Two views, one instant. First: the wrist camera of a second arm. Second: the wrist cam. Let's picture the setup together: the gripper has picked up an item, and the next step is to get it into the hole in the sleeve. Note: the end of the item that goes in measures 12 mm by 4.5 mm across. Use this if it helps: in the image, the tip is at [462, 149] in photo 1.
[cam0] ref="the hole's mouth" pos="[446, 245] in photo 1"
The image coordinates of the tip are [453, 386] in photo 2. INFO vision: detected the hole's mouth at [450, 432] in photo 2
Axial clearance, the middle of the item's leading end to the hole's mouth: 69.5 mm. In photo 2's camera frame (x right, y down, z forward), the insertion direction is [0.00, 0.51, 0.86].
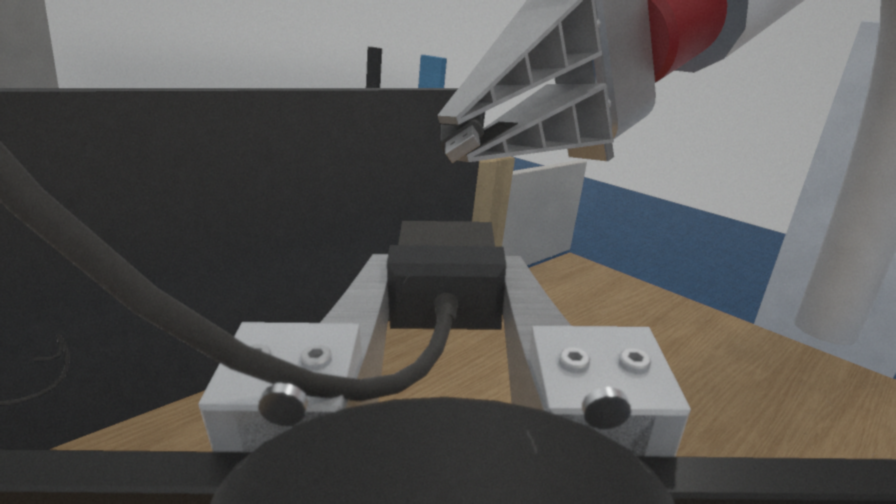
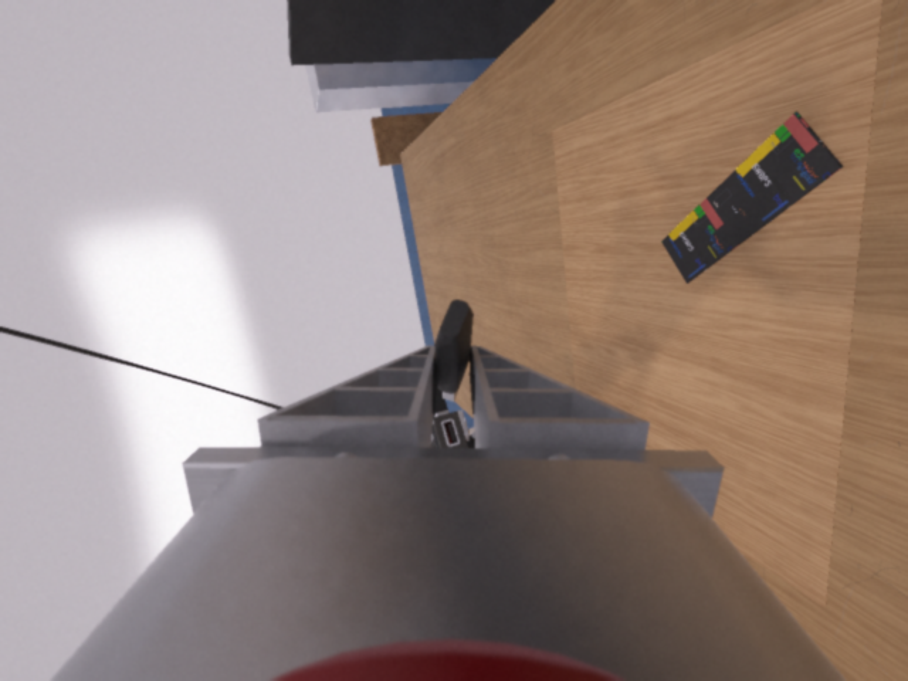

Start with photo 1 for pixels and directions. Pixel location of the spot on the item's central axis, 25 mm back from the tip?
[461, 127]
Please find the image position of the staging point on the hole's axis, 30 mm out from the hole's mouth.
[447, 195]
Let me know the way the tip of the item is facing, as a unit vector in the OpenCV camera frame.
[0.00, 0.50, -0.87]
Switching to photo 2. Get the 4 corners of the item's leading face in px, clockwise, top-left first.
[453, 370], [464, 374], [454, 402], [442, 398]
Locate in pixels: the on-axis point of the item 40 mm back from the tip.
[454, 328]
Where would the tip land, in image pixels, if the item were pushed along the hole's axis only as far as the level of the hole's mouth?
[453, 442]
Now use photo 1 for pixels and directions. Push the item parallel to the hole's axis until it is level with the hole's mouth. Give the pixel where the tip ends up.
[468, 245]
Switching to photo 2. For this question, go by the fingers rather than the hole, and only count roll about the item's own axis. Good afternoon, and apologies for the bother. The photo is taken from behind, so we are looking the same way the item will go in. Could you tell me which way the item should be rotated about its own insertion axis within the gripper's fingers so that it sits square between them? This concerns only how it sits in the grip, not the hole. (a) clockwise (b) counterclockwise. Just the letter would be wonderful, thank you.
b
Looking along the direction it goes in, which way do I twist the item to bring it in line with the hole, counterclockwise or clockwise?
Twist it 35° counterclockwise.
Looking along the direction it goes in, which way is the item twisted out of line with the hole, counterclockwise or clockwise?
It's twisted 35° clockwise out of line.
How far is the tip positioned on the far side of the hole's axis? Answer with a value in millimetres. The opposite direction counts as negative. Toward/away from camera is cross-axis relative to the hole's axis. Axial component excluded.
-5.0
